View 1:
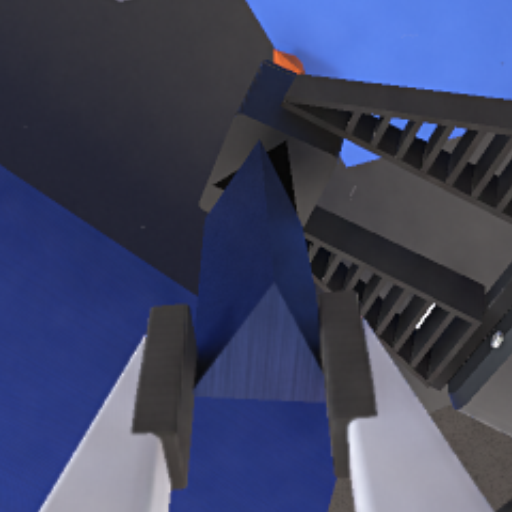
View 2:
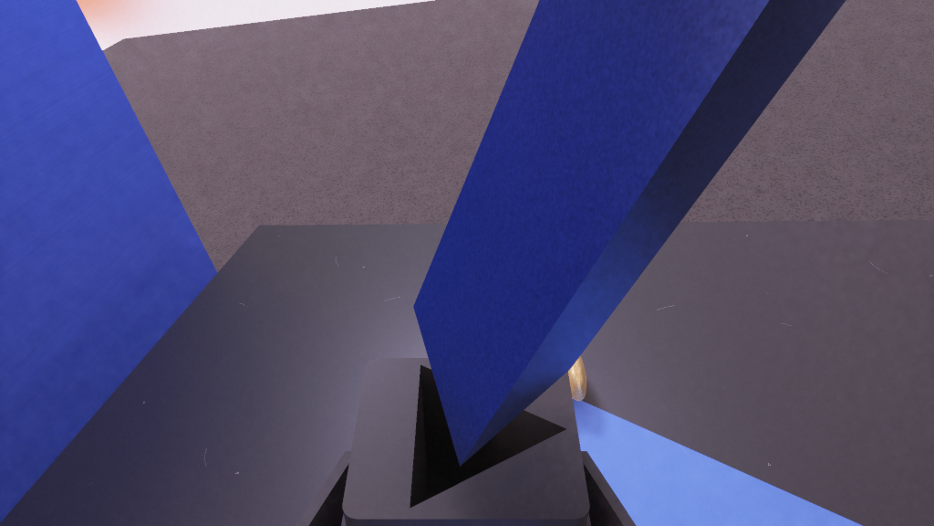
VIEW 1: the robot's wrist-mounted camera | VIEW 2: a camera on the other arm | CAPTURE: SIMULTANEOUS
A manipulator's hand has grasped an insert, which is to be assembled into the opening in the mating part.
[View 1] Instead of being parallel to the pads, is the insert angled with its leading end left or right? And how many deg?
Left, 2 degrees

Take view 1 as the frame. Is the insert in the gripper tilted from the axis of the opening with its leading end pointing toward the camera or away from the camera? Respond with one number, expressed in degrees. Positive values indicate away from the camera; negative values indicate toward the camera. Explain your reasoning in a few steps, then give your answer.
Leading end at (255, 195)
50 mm back along its center line: (260, 272)
If it were straight, that would be at (207, 317)
The difference has a component of 51.9 px toward the camera
At about 3.42 px/mm, that's 51.9 / 3.42 = 15.2 mm
Its tail end leans asin(15.2 / 50) = 18° that way, so its leading end points away from the camera
Final answer: 18

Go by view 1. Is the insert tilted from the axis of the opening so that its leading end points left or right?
Left

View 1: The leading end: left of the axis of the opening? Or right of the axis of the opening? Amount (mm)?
Left, 1.5 mm

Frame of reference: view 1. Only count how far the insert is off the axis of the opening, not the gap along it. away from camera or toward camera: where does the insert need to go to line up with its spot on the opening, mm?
away from camera, 2.5 mm

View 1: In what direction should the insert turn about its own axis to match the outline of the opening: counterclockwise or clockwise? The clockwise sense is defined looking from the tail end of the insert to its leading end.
Clockwise
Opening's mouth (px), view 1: (265, 184)
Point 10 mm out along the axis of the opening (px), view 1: (258, 203)
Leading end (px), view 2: (482, 375)
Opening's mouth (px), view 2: (466, 429)
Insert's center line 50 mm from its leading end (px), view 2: (654, 86)
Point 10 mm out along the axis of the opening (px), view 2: (466, 385)
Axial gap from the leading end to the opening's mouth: 10.2 mm
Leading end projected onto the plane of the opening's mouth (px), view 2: (481, 420)
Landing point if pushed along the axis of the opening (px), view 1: (263, 175)
